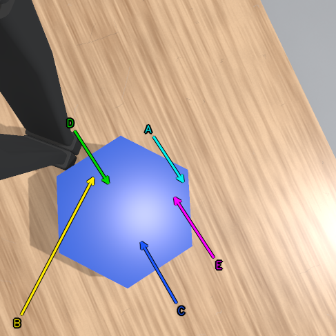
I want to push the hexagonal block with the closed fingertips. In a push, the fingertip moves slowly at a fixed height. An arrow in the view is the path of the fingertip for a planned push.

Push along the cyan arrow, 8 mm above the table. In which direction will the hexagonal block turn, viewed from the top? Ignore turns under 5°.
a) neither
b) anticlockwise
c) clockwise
c
